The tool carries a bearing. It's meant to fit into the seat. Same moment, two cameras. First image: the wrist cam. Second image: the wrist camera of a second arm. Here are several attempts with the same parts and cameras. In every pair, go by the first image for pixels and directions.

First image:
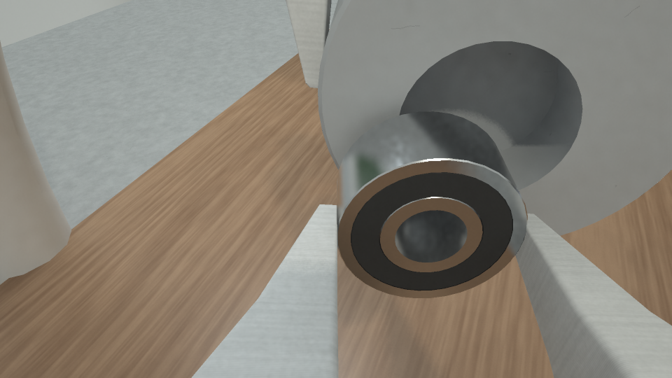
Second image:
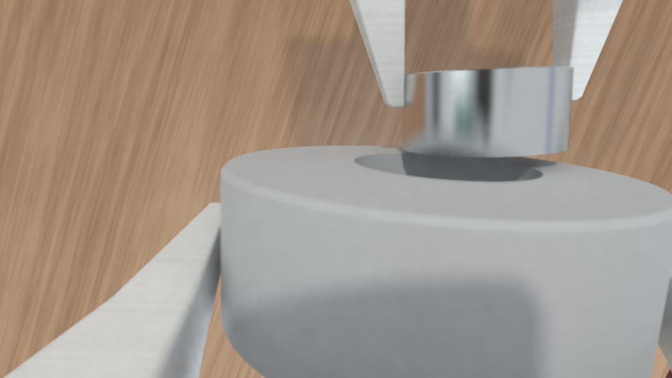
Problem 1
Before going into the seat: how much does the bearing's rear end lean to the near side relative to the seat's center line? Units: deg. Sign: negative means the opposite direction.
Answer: -2
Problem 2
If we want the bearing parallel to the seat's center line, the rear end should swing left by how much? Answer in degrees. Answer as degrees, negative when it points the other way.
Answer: 4
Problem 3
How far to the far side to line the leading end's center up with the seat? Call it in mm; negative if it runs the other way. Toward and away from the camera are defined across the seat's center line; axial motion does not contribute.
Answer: -11.5
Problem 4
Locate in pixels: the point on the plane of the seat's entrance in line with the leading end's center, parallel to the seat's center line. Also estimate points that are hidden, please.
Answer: (418, 177)
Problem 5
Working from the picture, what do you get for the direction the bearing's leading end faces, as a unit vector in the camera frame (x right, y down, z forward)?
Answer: [0.00, -0.61, 0.80]

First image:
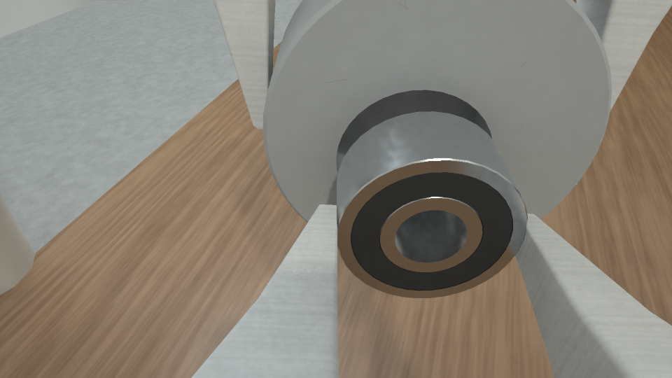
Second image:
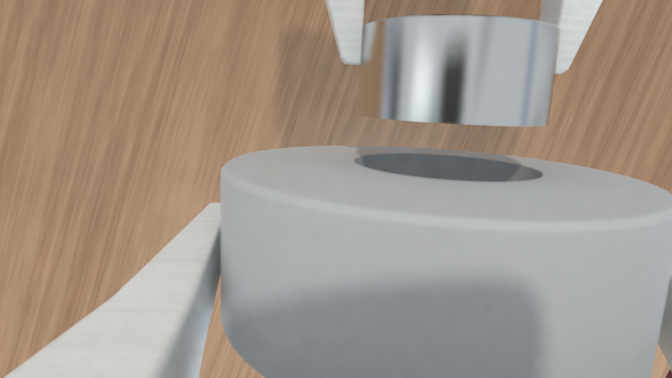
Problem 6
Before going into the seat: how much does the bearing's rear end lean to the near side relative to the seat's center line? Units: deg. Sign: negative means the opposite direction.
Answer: 0
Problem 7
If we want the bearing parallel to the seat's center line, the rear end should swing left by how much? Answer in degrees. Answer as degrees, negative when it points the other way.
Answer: 0
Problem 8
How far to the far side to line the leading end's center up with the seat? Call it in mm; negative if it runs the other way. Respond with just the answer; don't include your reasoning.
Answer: 0.0
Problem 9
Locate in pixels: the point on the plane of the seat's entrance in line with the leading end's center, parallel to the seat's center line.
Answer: (413, 161)
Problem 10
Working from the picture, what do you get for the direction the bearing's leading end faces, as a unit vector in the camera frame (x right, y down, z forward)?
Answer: [0.00, -0.61, 0.80]
